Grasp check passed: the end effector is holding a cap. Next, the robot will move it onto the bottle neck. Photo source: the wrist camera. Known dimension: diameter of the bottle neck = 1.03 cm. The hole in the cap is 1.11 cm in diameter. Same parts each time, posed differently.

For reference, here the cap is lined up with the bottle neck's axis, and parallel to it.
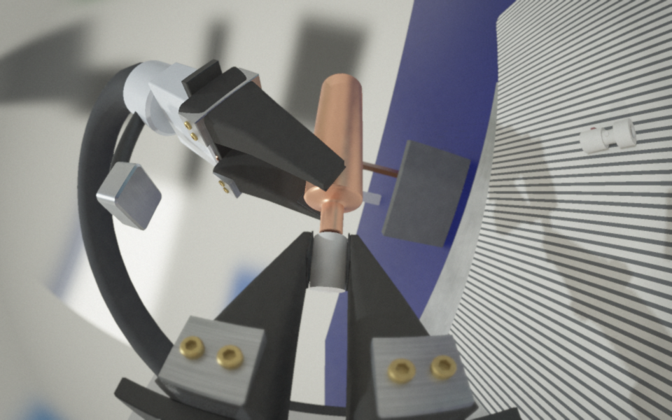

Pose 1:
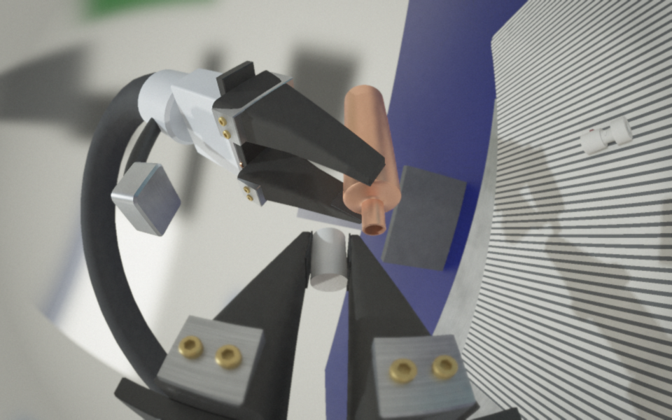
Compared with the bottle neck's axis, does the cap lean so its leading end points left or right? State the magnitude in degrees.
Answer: Left, 4 deg
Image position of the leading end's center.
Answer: (328, 238)
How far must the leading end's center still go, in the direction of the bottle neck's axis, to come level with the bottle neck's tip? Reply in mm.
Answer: 2.4 mm

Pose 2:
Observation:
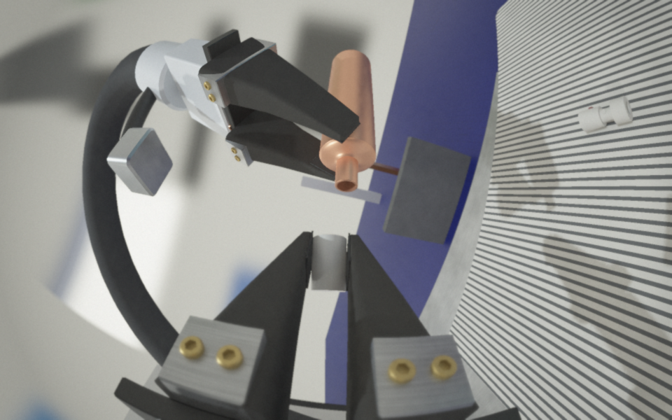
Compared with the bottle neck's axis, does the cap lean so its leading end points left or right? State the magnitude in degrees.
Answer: Left, 2 deg
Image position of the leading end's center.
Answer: (329, 238)
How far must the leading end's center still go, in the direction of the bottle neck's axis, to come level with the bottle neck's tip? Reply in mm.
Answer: 22.0 mm
